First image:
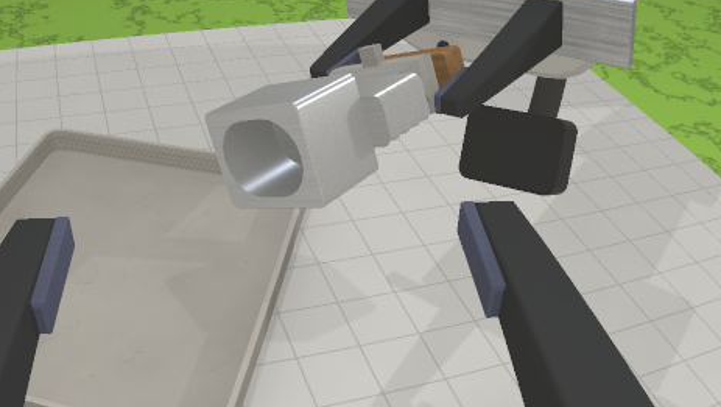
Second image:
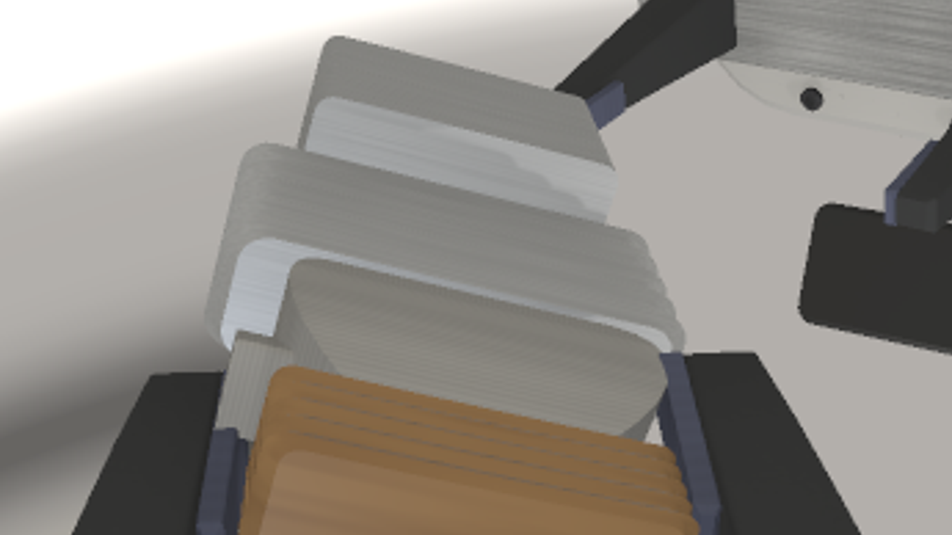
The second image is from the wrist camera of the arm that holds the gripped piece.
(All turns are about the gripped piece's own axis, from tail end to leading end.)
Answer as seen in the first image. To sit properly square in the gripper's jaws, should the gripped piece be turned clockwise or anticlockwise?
Clockwise
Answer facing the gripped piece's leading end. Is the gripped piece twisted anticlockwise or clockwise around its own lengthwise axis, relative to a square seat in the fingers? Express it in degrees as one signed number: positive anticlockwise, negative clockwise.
+18
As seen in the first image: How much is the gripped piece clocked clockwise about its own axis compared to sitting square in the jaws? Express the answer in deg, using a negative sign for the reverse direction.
-18
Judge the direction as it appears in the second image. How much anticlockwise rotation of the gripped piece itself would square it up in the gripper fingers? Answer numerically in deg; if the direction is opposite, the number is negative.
+18
